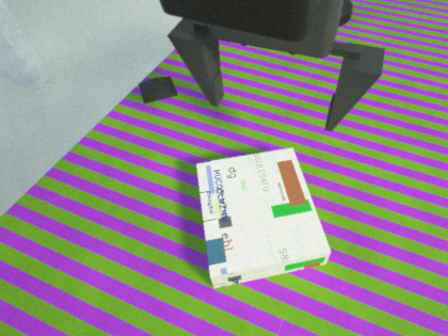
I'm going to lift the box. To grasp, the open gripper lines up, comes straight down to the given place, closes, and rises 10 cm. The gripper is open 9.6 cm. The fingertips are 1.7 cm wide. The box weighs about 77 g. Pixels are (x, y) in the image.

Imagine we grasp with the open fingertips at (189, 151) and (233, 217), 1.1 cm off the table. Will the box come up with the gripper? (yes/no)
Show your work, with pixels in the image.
Way in: a finger hits the box at (240, 205).
Answer: no
